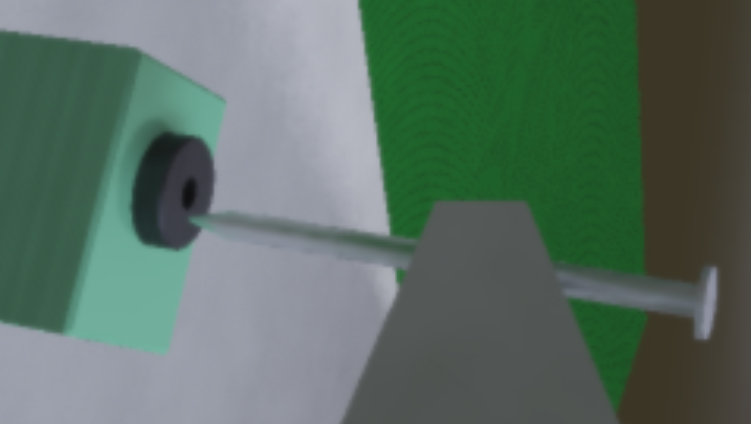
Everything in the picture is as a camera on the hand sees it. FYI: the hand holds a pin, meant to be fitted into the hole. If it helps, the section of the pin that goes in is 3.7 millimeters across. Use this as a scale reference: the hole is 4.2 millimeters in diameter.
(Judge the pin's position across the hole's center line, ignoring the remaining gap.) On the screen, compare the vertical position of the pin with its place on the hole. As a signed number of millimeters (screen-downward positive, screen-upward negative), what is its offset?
+3 mm
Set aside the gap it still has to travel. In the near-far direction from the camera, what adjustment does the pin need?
Move it farther from the camera.
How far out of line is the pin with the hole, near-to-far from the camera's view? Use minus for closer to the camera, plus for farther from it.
-5 mm
